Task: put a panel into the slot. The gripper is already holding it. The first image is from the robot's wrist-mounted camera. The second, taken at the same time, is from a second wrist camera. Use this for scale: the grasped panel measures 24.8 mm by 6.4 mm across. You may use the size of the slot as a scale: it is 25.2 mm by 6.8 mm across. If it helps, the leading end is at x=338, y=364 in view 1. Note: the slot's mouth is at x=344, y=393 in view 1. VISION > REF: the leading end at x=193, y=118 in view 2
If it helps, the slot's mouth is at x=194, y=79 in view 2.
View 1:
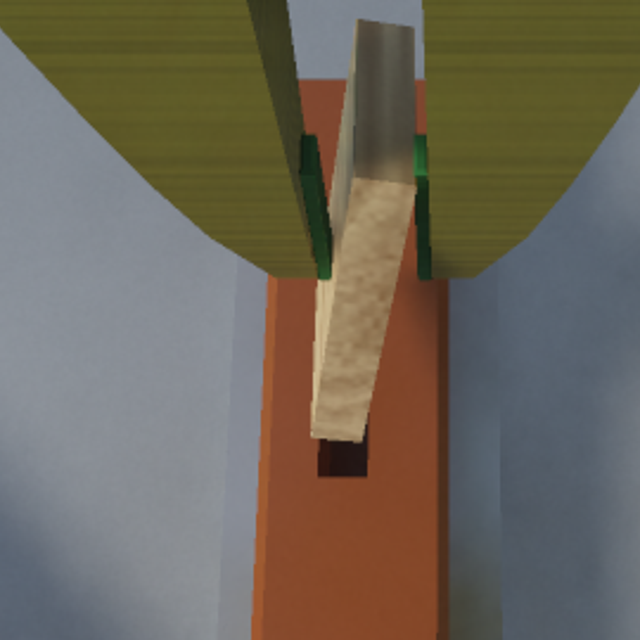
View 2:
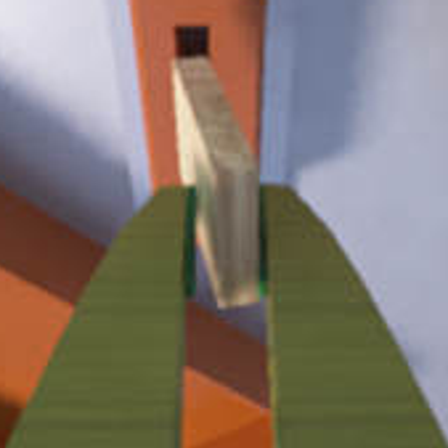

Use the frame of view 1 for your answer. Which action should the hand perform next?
Swing the panel's tail end 13° left and 12° towards the camera, pivoting on its leading end. Shift the panel 1.1 mm away from the camera. Then slide it straight in.
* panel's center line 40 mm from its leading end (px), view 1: x=381, y=121
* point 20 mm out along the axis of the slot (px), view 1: x=332, y=325
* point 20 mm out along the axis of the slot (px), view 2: x=191, y=143
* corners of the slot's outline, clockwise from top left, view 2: x=173, y=25, x=209, y=24, x=211, y=126, x=180, y=126
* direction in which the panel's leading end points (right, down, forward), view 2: [-0.21, -0.56, 0.80]
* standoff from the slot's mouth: 11.2 mm
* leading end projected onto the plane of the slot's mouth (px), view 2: x=194, y=83
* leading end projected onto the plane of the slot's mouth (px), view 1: x=344, y=400
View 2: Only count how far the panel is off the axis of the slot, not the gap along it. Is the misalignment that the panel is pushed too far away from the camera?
Yes
